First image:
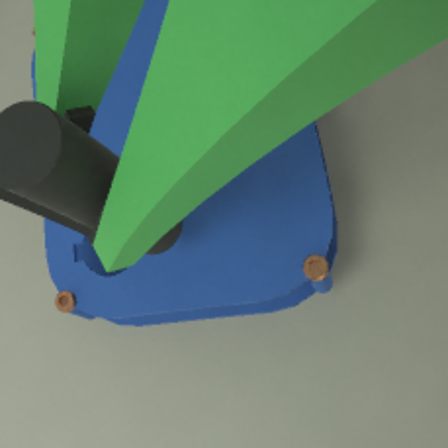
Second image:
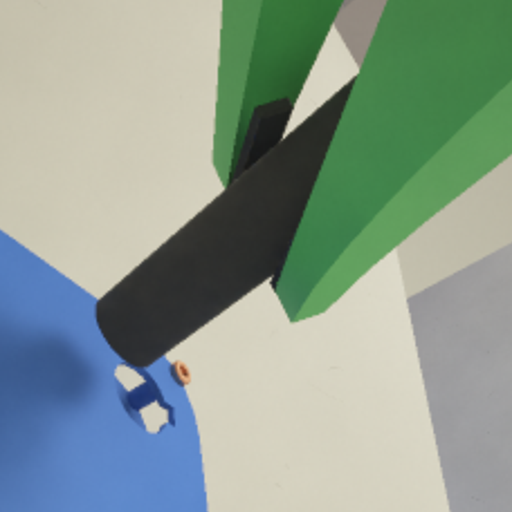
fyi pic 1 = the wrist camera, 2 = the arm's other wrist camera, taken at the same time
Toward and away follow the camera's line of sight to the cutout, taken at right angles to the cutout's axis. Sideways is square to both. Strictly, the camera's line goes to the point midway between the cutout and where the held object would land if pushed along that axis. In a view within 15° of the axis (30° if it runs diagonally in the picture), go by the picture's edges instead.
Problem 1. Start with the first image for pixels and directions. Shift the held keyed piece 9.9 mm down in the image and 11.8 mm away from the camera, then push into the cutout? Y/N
No. Tilt the held keyed piece's tail end 2° up in the image and 4° away from the camera, pivoting on its tip. Turn it 23° clockwise, as seen from its tail end. Then make that move, and guide it straight in.
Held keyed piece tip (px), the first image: (152, 223)
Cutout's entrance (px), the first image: (109, 245)
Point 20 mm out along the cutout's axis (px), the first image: (66, 222)
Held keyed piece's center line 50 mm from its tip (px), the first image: (27, 148)
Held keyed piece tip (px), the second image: (124, 333)
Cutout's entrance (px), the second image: (142, 396)
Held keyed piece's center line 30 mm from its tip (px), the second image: (275, 212)
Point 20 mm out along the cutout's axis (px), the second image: (228, 345)
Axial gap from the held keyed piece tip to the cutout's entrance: 9.5 mm
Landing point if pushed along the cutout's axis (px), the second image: (85, 360)
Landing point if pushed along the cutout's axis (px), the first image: (168, 235)

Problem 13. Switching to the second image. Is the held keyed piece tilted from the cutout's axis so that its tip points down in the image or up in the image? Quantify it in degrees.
Down, 4°
